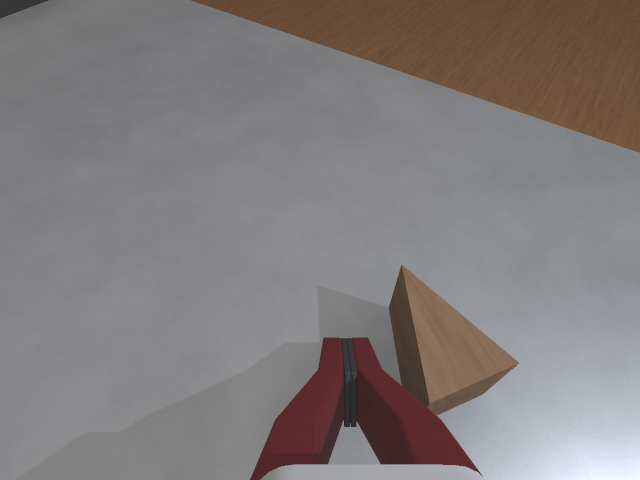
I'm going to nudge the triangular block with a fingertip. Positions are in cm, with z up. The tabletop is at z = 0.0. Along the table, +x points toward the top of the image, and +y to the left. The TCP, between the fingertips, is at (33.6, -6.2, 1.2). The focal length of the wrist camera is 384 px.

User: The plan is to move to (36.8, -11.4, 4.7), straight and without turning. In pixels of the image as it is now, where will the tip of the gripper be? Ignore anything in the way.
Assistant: (474, 252)

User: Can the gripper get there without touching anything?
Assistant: No
